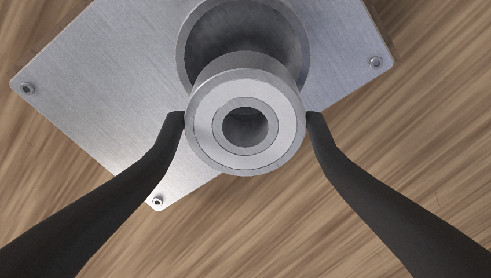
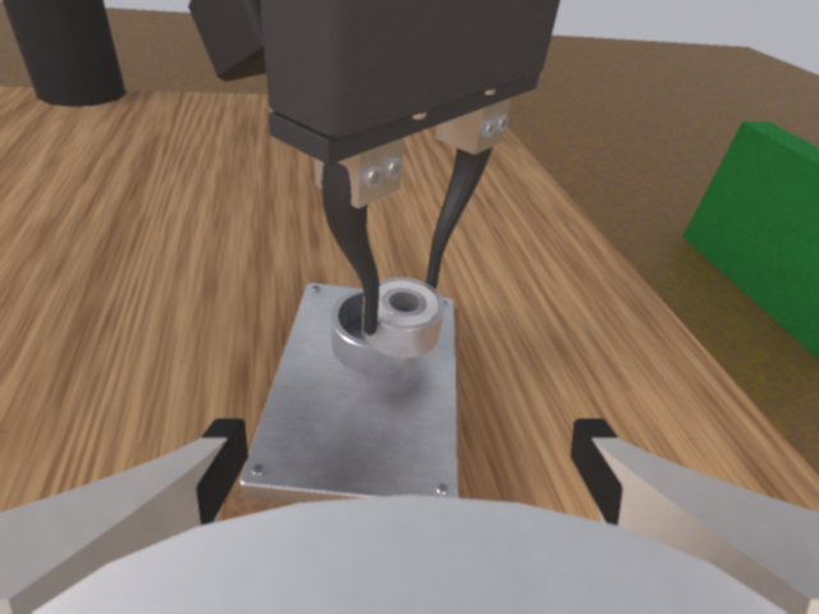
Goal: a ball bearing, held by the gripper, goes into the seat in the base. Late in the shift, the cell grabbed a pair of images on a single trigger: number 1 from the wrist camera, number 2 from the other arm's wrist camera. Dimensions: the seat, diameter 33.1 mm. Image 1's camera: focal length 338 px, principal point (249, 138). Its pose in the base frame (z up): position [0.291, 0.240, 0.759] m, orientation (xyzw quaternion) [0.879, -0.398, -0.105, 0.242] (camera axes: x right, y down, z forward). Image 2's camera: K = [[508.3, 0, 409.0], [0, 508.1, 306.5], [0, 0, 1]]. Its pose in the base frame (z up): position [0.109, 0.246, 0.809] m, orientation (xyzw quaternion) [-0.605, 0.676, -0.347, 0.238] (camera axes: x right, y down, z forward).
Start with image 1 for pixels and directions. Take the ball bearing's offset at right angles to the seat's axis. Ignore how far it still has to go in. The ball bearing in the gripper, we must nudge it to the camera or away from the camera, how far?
To the camera, 12.7 mm.
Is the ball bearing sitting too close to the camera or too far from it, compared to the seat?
Too far
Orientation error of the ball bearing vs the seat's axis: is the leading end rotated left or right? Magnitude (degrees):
0 degrees
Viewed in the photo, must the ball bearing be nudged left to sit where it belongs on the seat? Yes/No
Yes
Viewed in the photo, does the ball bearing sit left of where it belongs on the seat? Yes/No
No
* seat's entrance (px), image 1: (243, 62)
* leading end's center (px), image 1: (245, 103)
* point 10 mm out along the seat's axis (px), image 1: (242, 74)
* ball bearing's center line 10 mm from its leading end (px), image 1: (245, 119)
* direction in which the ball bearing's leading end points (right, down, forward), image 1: [-0.01, -0.51, 0.86]
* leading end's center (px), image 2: (401, 329)
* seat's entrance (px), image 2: (377, 315)
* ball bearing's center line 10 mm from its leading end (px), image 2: (403, 311)
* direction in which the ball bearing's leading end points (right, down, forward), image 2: [-0.10, 0.76, 0.65]
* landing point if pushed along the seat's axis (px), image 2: (401, 329)
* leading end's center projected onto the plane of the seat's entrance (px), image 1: (245, 103)
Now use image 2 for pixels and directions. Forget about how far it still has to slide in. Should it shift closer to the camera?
No
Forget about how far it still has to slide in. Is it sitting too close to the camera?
Yes
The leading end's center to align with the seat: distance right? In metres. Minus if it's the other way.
-0.0104
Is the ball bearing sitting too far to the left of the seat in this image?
No
